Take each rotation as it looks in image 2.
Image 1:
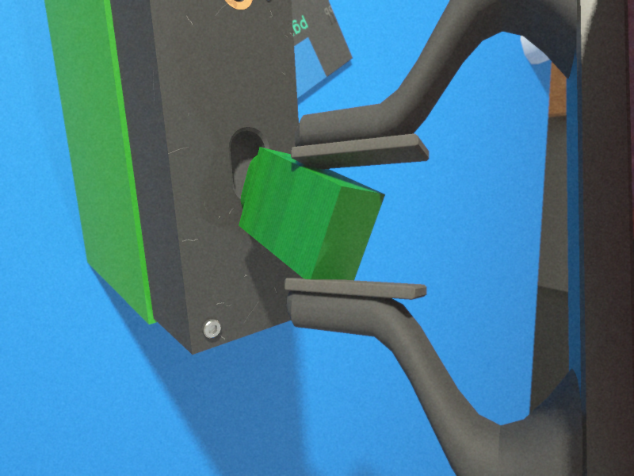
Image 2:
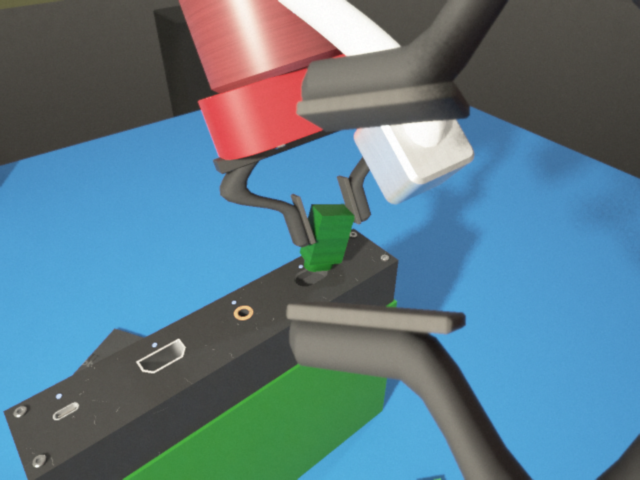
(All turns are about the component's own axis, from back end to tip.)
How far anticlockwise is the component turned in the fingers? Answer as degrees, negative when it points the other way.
2
